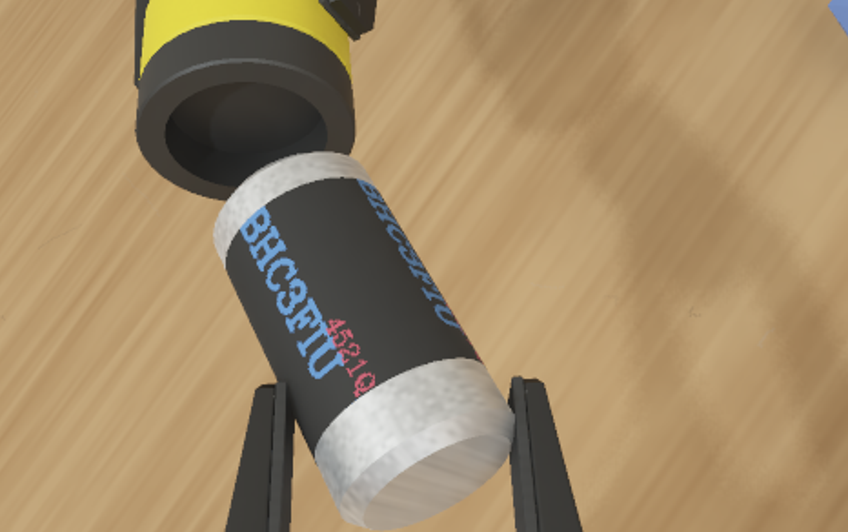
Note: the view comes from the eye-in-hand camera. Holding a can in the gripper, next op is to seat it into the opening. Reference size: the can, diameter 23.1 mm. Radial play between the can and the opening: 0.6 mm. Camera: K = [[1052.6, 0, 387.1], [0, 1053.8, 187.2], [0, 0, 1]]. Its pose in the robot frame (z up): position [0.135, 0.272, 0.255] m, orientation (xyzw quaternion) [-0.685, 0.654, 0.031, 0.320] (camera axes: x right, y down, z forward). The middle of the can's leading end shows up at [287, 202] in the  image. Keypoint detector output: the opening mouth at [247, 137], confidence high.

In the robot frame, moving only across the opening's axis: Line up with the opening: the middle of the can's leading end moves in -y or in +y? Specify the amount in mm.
+y, 6.8 mm
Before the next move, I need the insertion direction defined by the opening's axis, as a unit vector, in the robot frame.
[0.94, 0.32, -0.14]
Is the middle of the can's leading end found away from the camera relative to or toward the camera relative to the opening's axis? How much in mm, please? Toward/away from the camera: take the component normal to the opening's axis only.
Toward, 4.3 mm
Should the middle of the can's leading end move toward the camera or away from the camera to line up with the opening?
Away
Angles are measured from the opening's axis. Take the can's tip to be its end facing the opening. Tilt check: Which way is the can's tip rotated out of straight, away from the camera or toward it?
The tip is rotated 2° away from the camera.
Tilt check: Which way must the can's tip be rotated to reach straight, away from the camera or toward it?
The tip must be rotated 2° toward the camera.
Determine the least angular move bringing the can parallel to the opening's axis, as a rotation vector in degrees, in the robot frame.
[-6, 9, -19]
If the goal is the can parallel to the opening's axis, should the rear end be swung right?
No
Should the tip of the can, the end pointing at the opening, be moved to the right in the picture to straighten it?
Yes
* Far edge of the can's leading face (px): [288, 243]
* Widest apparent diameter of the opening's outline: 162 px
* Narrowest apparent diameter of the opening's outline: 106 px
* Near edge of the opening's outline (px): [245, 81]
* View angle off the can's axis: 54°
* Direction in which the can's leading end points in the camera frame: [-0.44, -0.71, 0.56]
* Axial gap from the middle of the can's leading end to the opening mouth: 15.6 mm
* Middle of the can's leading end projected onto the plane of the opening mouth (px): [285, 118]
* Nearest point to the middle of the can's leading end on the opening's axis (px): [246, 221]
